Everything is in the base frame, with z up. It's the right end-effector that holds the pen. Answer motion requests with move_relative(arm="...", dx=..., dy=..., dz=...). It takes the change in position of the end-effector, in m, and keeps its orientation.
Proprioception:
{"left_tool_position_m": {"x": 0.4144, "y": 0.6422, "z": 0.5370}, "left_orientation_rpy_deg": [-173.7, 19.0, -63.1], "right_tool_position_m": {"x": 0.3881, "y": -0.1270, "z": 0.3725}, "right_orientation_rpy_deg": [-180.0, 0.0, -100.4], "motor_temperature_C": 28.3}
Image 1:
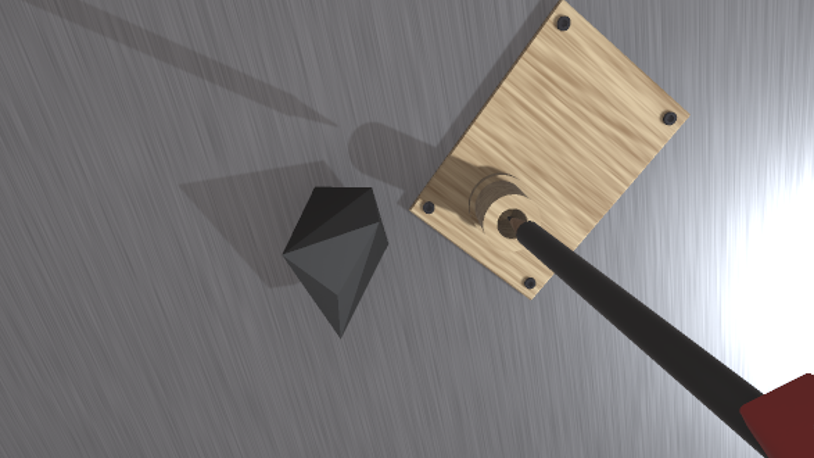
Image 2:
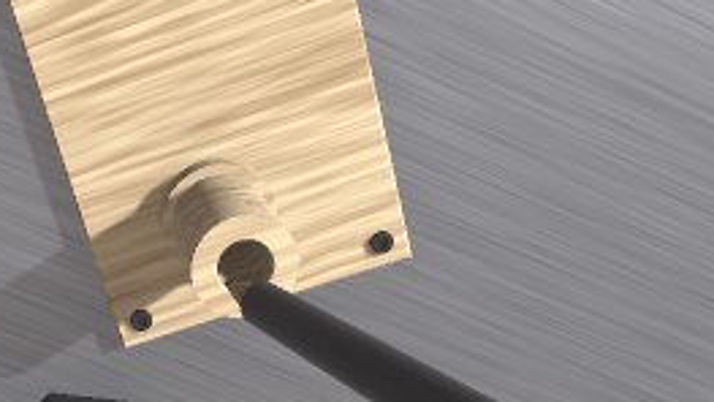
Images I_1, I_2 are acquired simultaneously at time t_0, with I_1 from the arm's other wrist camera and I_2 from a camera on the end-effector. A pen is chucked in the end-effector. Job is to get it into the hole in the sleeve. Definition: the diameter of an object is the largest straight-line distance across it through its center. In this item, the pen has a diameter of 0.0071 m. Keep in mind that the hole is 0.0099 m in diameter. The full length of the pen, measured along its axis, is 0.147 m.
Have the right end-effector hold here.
move_relative(arm="right", dx=0.0000, dy=0.0000, dz=0.0000)

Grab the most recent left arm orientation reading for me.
[-173.7, 19.0, -63.1]
